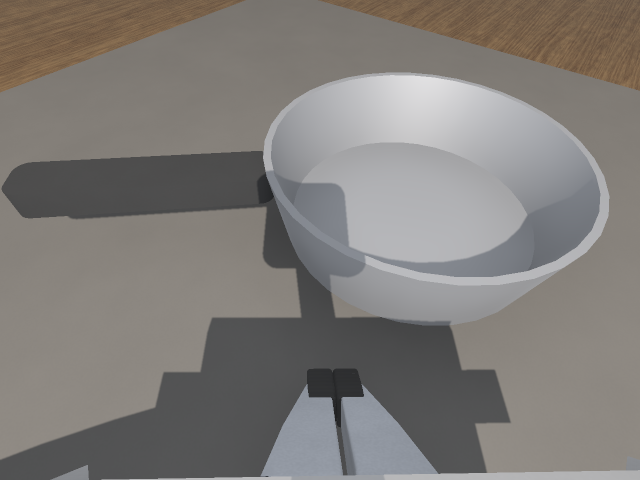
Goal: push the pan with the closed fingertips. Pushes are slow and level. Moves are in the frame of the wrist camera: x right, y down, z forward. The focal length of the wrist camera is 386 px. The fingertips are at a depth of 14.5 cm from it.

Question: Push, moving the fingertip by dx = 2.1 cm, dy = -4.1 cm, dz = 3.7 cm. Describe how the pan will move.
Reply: It slides along with almost no turn.
